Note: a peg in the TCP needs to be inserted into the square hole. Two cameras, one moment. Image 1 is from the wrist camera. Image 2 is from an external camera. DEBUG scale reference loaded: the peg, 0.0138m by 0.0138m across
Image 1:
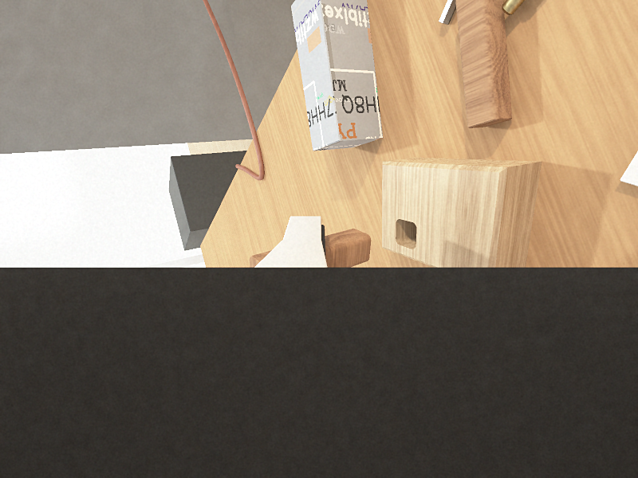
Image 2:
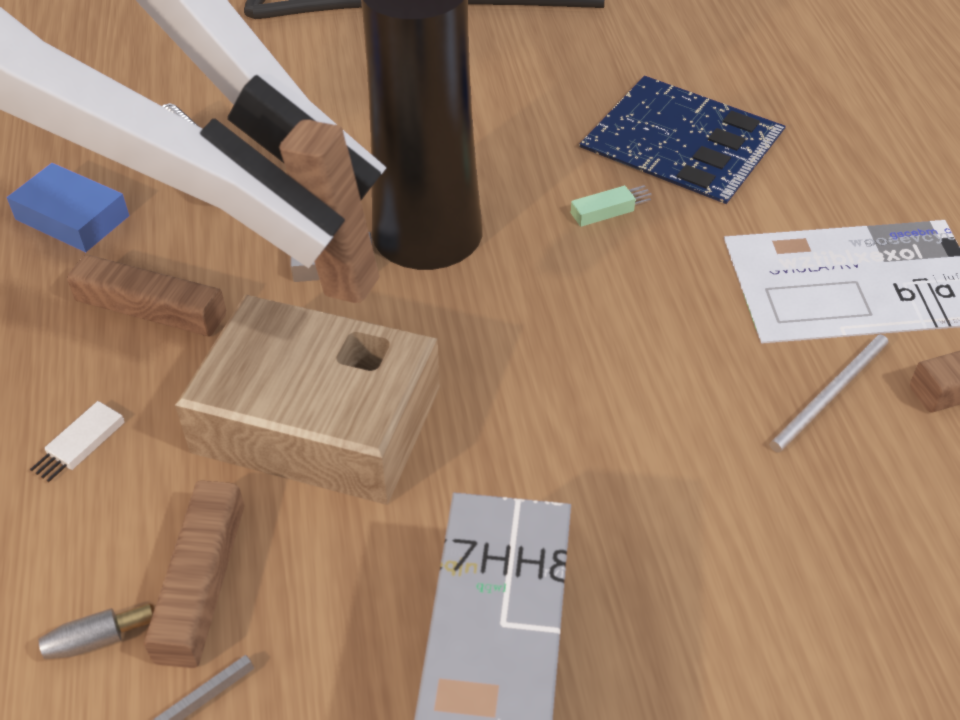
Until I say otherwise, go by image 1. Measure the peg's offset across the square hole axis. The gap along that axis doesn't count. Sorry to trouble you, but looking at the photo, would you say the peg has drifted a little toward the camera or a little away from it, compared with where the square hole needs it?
toward
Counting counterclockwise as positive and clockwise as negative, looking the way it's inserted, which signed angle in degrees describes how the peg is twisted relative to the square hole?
-6°
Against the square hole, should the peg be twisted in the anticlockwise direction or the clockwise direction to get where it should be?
anticlockwise
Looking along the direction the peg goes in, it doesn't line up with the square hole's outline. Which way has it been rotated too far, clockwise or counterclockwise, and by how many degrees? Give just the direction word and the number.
clockwise 6
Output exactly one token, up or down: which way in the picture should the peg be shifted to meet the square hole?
down
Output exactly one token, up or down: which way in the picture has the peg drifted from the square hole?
up
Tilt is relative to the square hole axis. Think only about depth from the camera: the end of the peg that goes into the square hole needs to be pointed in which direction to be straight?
Toward the camera
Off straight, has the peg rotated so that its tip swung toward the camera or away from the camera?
Away from the camera
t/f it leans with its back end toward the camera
true
